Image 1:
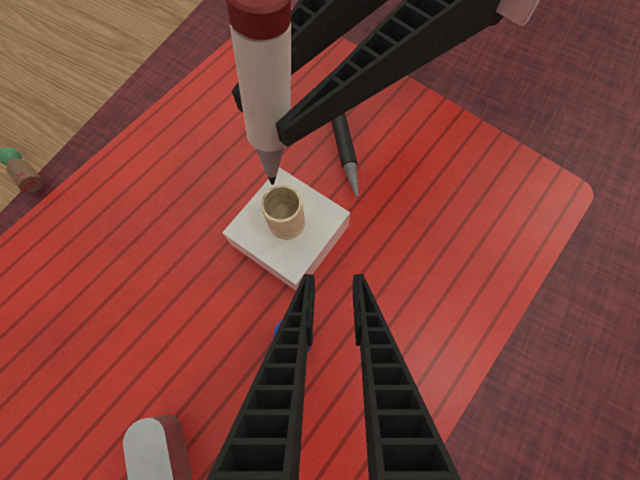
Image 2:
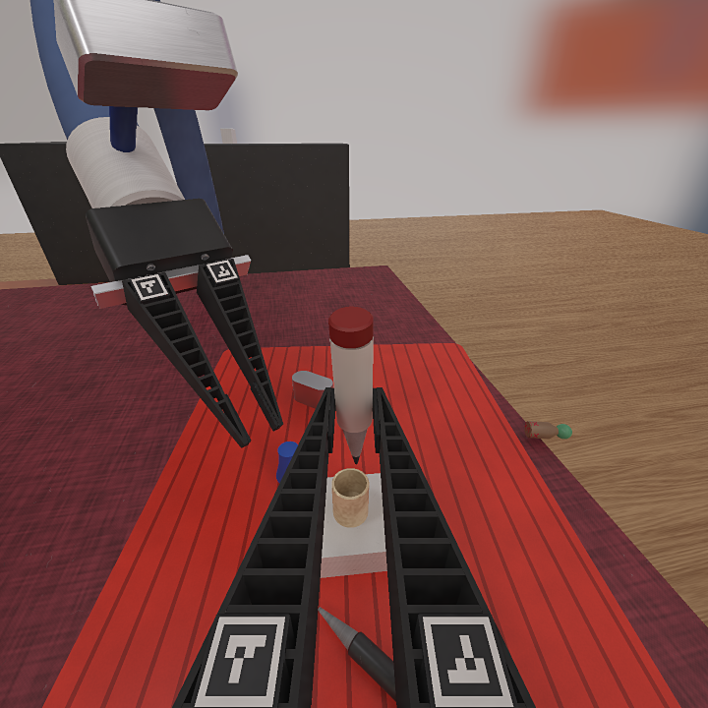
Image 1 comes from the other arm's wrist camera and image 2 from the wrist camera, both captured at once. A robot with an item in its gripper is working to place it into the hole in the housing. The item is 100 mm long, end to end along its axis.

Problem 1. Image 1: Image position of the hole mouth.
[281, 203]

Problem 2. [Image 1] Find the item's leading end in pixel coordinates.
[272, 183]

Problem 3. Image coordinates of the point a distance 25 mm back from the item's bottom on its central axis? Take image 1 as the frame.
[270, 153]

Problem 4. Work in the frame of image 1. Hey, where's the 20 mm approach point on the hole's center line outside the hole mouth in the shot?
[276, 185]

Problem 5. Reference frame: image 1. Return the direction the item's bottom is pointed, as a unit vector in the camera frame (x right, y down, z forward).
[-0.10, 0.42, 0.90]

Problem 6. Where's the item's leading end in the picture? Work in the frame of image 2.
[356, 463]

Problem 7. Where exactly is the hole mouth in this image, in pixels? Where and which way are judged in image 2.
[350, 482]

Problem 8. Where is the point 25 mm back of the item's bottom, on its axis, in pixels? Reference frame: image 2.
[355, 435]

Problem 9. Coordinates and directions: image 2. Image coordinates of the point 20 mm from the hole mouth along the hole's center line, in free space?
[350, 459]

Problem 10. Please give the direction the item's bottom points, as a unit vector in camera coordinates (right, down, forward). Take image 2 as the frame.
[0.03, 0.78, 0.62]

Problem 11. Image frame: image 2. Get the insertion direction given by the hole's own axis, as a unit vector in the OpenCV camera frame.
[0.00, 0.85, 0.53]

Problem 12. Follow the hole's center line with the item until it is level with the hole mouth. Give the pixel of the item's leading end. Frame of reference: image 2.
[356, 483]

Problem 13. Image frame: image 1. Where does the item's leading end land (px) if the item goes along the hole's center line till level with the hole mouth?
[277, 198]

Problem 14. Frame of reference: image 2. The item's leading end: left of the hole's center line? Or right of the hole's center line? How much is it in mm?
4 mm right

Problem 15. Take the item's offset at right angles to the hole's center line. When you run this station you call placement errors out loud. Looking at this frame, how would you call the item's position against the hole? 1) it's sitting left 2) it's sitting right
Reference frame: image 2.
2

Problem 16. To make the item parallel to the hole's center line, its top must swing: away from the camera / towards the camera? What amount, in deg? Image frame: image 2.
7° away

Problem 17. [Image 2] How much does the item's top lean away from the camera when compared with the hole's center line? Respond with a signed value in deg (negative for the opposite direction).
-7

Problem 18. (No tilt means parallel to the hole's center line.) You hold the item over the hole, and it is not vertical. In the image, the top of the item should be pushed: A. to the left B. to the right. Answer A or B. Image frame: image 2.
B

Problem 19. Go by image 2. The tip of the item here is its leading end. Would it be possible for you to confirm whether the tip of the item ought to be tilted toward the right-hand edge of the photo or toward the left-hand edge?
It ought to be tilted toward the left-hand edge.

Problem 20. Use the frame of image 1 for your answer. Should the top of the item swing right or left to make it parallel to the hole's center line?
Left

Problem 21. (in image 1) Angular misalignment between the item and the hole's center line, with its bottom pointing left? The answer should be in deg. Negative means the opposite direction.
7
